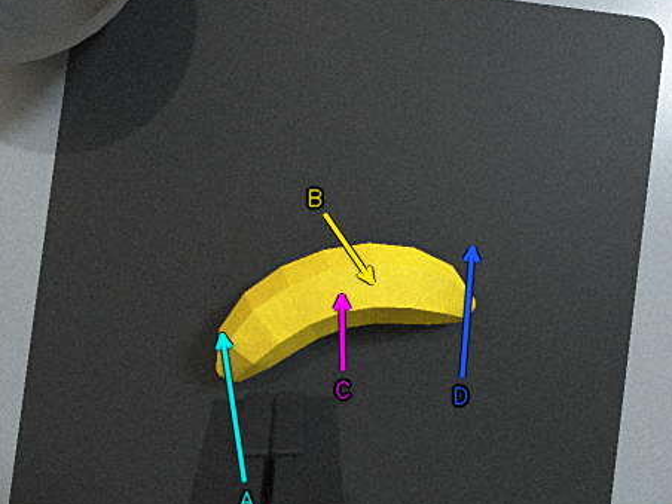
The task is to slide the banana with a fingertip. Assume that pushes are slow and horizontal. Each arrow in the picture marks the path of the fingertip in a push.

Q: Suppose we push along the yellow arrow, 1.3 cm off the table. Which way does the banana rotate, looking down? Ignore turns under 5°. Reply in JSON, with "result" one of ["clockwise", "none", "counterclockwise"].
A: {"result": "clockwise"}
